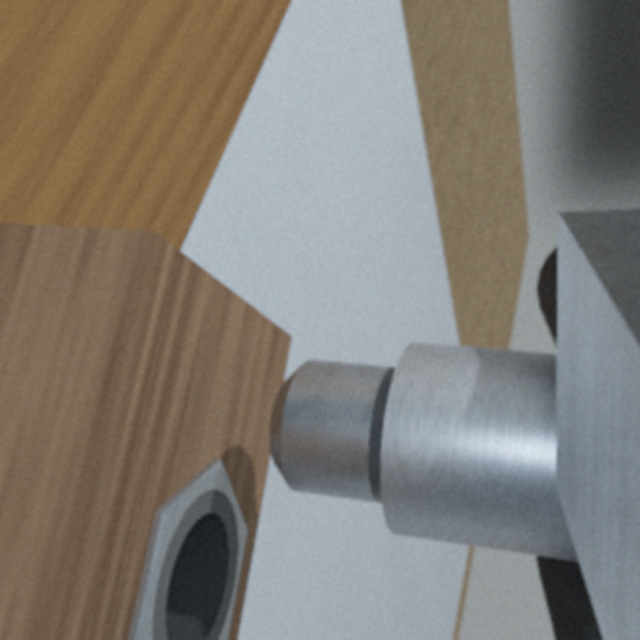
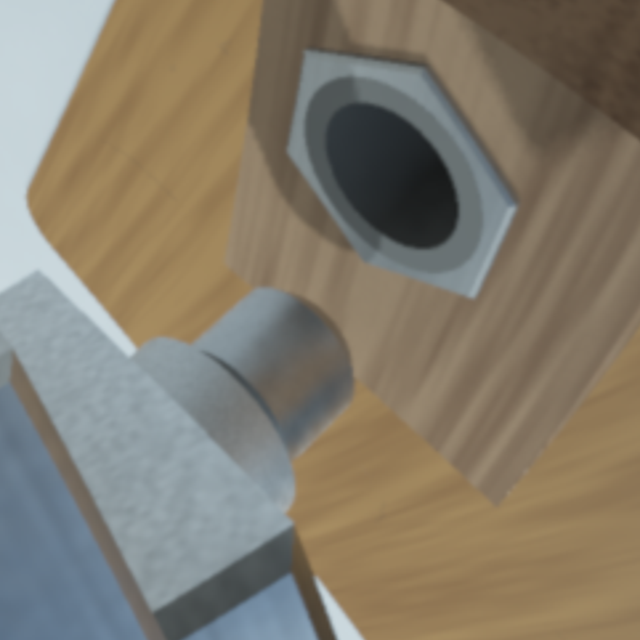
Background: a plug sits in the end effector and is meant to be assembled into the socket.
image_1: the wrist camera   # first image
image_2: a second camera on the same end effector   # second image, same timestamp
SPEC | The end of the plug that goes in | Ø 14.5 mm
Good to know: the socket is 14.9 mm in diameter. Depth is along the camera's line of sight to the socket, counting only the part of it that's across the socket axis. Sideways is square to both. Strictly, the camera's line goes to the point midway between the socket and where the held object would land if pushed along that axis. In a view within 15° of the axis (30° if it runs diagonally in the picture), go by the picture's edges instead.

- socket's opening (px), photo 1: [199, 584]
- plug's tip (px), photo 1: [287, 422]
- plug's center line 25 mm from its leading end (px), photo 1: [507, 447]
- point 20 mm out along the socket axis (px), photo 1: [375, 614]
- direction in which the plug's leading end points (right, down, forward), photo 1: [-0.96, -0.04, 0.29]
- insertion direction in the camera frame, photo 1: [-0.96, -0.04, 0.29]
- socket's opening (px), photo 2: [390, 177]
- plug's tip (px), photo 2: [311, 337]
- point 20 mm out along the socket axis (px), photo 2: [245, 313]
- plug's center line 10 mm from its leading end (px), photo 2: [243, 401]
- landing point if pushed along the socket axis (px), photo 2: [354, 295]
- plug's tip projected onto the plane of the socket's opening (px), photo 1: [231, 415]
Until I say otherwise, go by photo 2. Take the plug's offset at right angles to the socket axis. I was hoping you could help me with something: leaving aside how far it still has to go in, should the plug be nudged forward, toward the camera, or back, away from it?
forward
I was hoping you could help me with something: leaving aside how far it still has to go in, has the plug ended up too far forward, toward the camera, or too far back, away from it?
back
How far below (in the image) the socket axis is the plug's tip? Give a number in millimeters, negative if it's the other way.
+5.5
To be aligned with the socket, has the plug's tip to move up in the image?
yes
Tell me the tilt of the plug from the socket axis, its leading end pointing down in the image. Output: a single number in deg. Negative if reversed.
0.0
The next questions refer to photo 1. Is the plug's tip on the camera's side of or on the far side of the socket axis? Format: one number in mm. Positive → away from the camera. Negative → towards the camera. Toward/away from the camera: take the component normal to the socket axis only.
+0.5
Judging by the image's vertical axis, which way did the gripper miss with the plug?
Up
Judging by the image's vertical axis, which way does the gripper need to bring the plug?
Down
